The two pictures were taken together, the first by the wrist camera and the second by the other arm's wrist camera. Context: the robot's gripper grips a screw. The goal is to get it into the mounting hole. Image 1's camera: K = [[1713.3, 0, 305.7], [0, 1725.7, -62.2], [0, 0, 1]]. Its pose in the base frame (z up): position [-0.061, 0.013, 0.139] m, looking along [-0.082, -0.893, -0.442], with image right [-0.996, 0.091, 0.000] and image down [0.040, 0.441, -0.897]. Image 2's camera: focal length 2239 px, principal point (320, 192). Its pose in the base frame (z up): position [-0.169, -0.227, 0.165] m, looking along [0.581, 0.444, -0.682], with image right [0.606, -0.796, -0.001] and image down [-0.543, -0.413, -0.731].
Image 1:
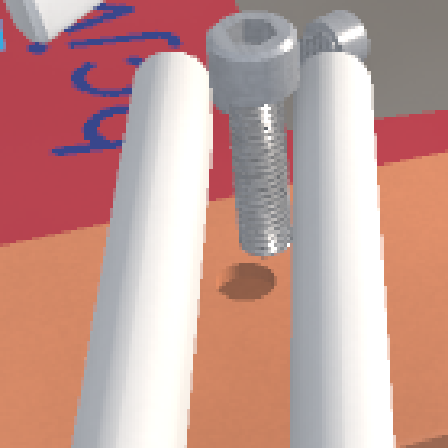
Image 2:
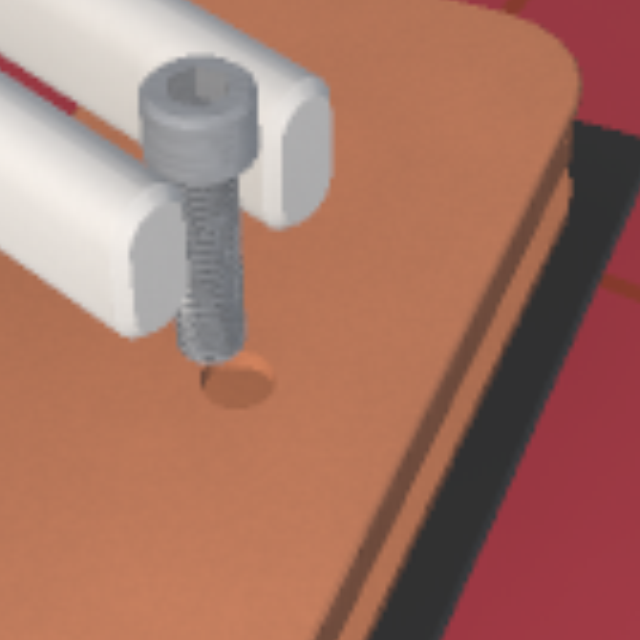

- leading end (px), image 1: (265, 241)
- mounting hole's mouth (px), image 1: (245, 281)
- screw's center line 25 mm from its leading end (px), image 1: (252, 47)
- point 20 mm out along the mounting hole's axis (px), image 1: (242, 128)
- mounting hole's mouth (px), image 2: (238, 380)
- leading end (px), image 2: (211, 342)
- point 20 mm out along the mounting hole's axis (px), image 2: (231, 212)
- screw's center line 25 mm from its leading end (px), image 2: (198, 105)
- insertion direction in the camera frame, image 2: [0.00, 0.73, 0.68]
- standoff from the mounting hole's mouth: 6 mm
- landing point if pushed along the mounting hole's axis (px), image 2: (213, 389)
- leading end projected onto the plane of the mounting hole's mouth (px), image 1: (265, 285)
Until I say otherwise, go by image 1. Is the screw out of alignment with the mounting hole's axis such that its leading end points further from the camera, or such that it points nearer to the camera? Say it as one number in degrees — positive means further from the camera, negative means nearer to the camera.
+2.7
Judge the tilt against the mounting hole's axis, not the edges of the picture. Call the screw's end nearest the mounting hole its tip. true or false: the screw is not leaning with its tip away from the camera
false
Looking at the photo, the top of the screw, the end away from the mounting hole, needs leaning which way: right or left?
right
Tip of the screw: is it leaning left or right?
Right.
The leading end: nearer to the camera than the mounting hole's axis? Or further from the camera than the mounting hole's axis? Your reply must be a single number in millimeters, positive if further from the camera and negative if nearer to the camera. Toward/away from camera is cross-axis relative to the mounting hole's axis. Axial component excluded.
-1
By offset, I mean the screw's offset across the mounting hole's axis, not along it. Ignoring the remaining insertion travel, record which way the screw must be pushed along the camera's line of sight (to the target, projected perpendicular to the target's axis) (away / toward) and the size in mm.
Away, 1 mm
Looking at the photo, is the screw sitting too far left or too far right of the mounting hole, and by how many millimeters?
Too far right, 2 mm
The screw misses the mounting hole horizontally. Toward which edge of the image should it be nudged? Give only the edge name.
left
